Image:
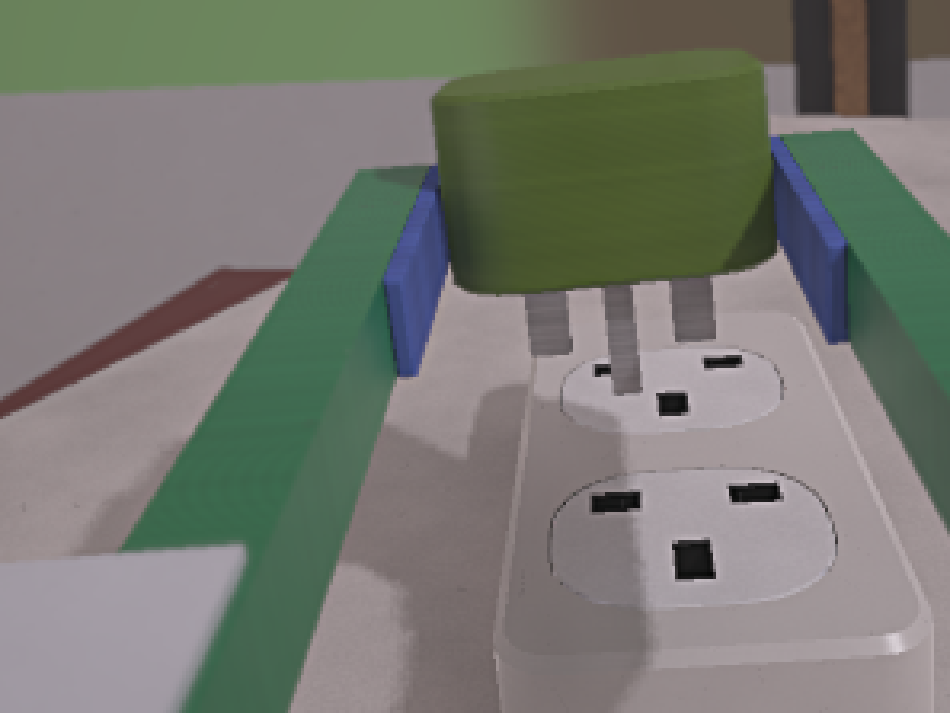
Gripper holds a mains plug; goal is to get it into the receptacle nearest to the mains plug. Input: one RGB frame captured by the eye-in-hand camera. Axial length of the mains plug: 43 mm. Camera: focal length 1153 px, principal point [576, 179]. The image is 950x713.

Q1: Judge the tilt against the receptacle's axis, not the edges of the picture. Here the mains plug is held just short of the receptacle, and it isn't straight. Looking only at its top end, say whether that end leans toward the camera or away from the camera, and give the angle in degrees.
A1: Away from the camera, 4°
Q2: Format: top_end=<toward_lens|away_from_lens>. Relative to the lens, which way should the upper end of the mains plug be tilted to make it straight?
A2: top_end=toward_lens
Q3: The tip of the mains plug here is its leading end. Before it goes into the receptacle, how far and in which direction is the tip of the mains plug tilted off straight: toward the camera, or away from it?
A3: 4° toward the camera
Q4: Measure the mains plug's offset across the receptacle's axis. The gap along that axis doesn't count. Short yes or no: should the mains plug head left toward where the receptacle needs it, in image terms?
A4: No
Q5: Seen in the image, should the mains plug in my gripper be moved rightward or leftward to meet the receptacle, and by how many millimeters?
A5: Rightward, 7.6 mm
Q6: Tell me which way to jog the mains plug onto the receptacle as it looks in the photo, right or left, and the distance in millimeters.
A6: Right, 7.6 millimeters
